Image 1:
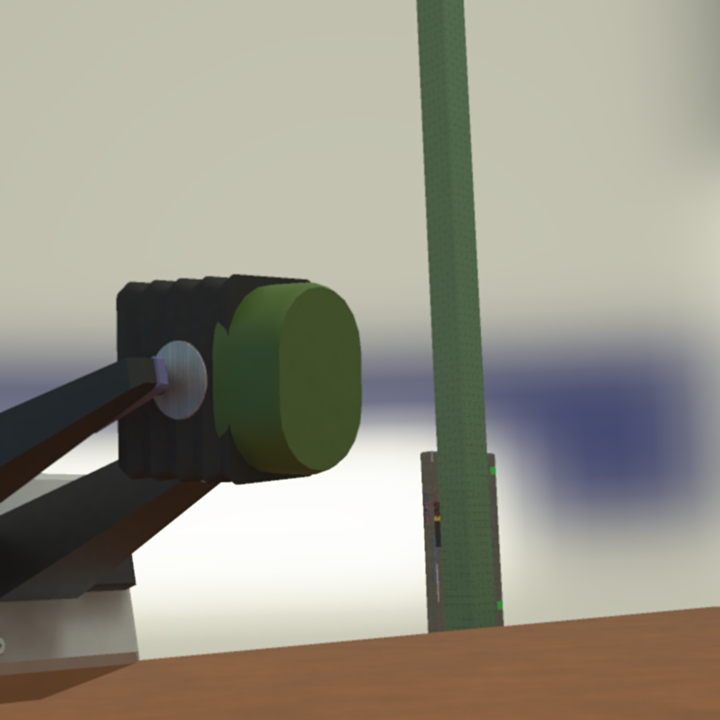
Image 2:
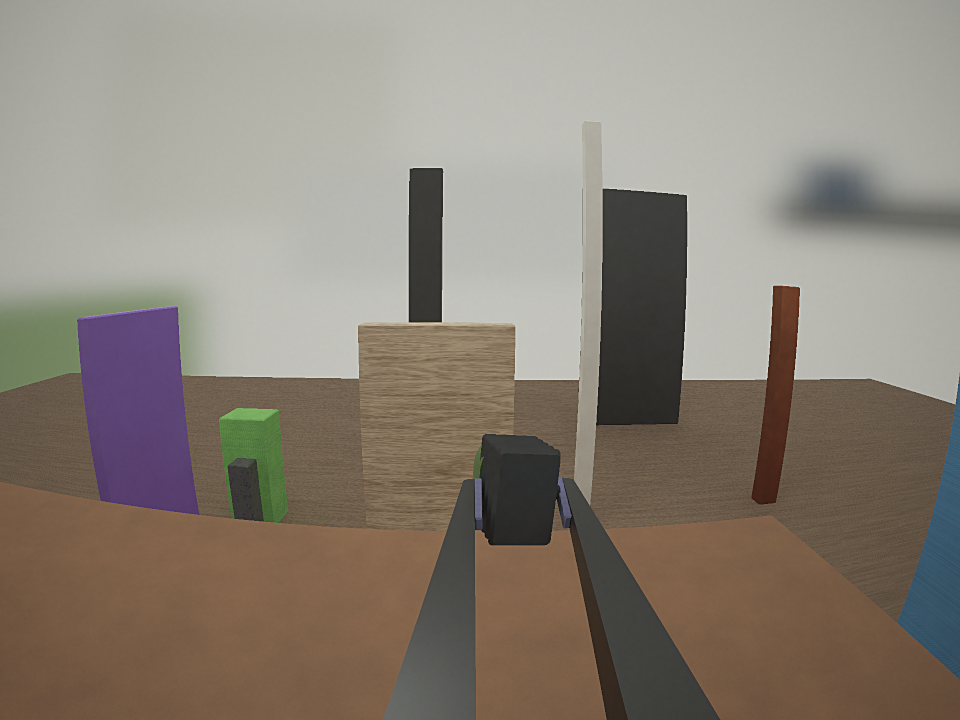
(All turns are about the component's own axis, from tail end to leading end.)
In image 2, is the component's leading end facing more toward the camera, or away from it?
away
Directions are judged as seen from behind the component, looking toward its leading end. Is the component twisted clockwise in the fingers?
yes
